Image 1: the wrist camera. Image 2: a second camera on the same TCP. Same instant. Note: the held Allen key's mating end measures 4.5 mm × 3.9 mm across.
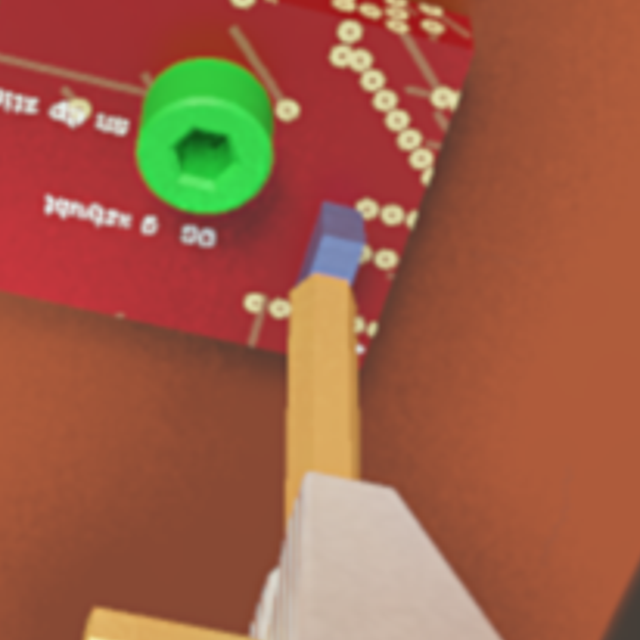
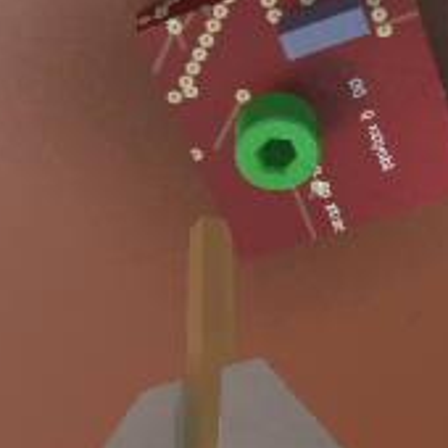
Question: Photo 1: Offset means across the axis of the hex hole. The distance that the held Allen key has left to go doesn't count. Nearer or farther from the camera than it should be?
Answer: nearer

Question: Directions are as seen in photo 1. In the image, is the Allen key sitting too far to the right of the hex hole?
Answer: Yes
